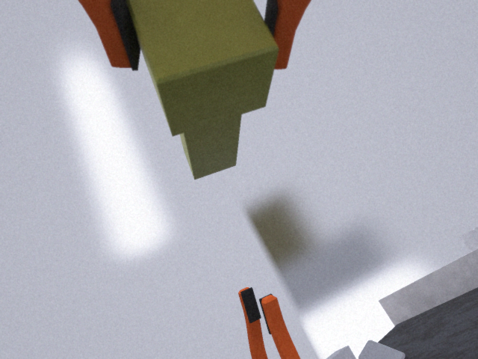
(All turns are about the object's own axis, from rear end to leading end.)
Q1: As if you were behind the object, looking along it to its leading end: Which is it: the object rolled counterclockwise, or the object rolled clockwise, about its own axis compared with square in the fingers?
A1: Counterclockwise
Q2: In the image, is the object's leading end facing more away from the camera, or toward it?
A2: Away
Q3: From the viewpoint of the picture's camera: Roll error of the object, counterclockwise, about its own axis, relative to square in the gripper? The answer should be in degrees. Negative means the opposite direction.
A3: 20.0
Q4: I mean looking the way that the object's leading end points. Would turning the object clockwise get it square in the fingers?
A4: Yes
